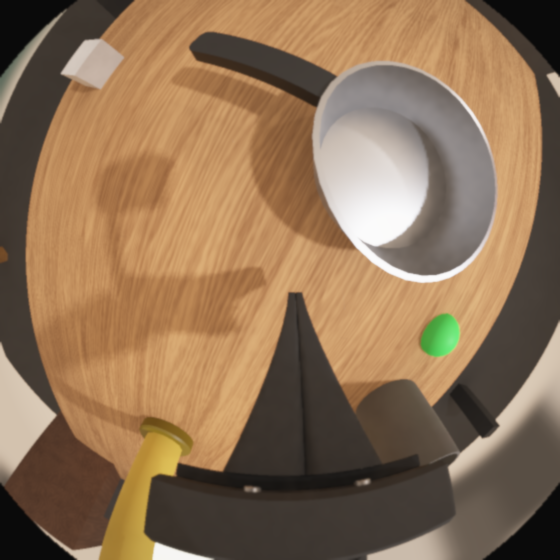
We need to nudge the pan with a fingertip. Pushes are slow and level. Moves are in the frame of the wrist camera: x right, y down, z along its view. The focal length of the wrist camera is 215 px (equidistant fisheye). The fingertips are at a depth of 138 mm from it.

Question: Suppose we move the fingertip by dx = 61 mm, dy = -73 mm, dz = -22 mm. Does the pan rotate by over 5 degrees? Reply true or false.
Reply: false

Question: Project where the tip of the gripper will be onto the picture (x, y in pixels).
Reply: (390, 185)
